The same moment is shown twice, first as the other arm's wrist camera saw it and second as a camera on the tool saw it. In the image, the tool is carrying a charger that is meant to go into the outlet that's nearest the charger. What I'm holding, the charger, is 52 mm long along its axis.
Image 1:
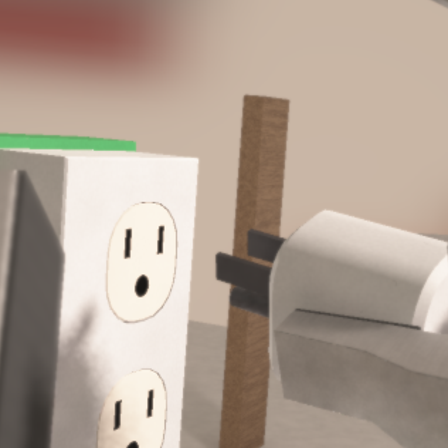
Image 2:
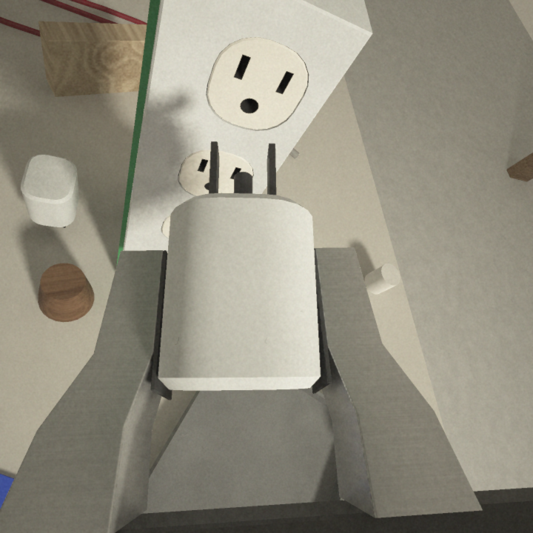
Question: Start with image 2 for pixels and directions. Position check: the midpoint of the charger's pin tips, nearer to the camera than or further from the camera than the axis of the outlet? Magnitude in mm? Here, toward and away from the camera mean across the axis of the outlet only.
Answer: 3.9 mm nearer
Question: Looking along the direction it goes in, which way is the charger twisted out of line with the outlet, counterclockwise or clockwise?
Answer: It's twisted 20° counterclockwise out of line.
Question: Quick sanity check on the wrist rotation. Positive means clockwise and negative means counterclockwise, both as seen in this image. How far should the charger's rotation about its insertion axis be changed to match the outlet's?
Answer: 20°
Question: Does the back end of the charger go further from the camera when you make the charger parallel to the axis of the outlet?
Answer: No
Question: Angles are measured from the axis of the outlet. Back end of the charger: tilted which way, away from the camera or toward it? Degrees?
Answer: Away from the camera, 7°
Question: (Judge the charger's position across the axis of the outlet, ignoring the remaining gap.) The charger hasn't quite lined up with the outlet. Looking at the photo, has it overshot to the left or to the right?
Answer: It has overshot to the left.
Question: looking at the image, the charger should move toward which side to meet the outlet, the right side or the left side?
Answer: the right side
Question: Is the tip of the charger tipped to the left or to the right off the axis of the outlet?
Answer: Right
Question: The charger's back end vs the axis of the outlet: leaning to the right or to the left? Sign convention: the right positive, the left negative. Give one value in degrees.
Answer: -2
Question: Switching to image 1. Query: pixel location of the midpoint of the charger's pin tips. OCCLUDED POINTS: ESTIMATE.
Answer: [233, 273]
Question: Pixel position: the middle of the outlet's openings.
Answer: [143, 262]
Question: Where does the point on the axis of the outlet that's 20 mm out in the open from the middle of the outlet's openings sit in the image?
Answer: [210, 273]
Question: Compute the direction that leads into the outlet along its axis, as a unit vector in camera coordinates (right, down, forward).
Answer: [-0.89, -0.11, 0.45]
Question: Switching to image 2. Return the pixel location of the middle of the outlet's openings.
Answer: [256, 90]
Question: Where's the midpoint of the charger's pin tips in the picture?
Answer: [243, 162]
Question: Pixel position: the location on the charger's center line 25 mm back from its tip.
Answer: [242, 260]
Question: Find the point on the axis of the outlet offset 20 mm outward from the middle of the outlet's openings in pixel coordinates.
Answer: [259, 144]
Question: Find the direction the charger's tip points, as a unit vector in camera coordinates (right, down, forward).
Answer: [-0.01, -0.96, 0.29]
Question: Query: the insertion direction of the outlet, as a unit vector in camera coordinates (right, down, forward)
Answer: [-0.04, -0.91, 0.41]
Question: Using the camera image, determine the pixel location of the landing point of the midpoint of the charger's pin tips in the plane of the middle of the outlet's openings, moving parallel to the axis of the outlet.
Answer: [241, 78]
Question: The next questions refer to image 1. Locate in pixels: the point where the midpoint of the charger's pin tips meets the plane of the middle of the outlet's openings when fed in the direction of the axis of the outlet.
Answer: [130, 255]
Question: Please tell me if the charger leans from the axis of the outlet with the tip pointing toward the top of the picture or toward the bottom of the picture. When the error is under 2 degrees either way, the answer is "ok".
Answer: Up
